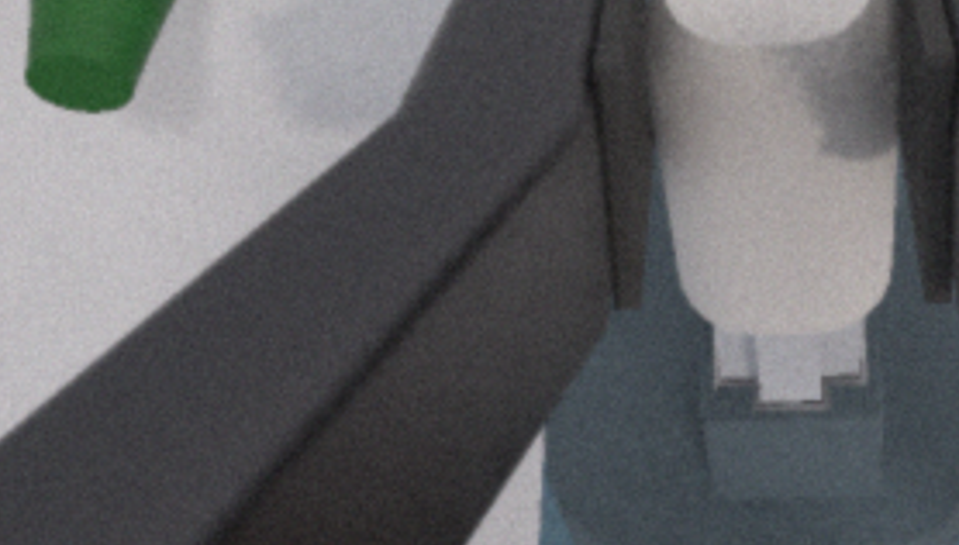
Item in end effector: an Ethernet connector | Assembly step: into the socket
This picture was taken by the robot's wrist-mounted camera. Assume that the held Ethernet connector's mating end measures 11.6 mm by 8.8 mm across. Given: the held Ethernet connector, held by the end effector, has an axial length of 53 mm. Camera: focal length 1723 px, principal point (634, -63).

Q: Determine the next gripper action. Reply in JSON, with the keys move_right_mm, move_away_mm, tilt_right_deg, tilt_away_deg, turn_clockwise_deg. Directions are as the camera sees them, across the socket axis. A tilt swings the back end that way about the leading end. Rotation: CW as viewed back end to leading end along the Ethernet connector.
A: {"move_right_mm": 0.0, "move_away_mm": 0.0, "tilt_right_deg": 0, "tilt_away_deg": 0, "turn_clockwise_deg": 0}
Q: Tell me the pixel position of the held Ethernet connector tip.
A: (788, 340)
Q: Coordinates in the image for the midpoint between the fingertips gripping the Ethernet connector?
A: (771, 21)
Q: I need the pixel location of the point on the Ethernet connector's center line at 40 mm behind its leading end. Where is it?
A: (774, 94)
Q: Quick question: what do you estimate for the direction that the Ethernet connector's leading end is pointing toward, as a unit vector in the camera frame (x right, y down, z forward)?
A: [0.10, 0.60, 0.79]
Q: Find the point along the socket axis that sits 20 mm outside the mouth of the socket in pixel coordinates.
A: (782, 232)
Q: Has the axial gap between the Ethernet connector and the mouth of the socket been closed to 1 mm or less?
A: yes
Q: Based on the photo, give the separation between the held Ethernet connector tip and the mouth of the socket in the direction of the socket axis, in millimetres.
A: 0.2 mm
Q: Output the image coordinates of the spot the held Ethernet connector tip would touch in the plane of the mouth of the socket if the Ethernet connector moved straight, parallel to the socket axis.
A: (789, 341)
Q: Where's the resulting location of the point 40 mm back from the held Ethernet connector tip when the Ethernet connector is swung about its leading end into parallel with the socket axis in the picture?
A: (775, 92)
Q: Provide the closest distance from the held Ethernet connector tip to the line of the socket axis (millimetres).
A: 0.0 mm
